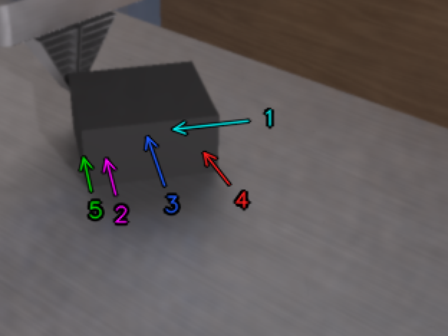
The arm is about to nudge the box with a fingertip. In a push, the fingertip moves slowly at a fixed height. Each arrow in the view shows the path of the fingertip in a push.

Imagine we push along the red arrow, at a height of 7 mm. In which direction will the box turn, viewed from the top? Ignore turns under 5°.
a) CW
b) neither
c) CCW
c

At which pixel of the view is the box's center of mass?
(141, 121)

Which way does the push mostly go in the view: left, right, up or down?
up
